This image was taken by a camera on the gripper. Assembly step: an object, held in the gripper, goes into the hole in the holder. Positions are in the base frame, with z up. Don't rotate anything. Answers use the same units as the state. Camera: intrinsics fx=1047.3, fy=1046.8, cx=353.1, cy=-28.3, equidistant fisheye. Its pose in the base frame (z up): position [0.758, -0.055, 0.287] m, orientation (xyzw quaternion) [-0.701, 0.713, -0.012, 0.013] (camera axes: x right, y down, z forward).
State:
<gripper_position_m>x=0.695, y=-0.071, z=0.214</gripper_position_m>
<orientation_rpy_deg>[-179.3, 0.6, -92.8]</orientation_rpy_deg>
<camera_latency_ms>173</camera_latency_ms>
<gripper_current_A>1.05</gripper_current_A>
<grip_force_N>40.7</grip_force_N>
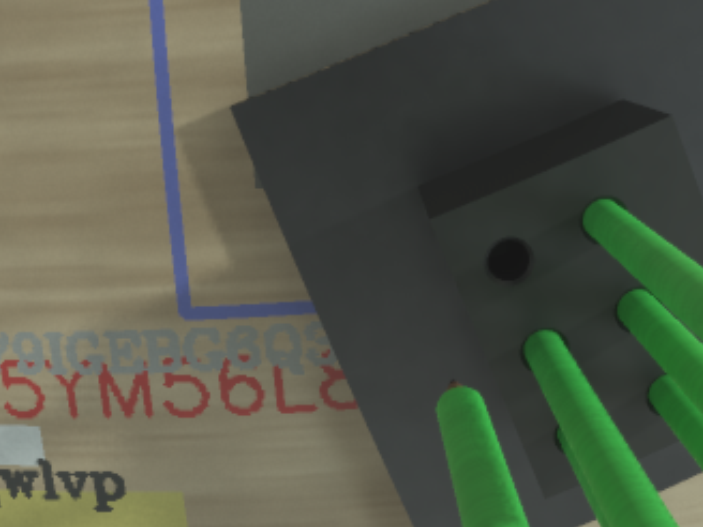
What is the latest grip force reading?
40.7 N

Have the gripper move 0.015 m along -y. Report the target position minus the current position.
x=0.000, y=-0.015, z=0.000

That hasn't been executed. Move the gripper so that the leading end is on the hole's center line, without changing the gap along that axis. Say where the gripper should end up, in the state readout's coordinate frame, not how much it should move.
x=0.712, y=-0.084, z=0.214
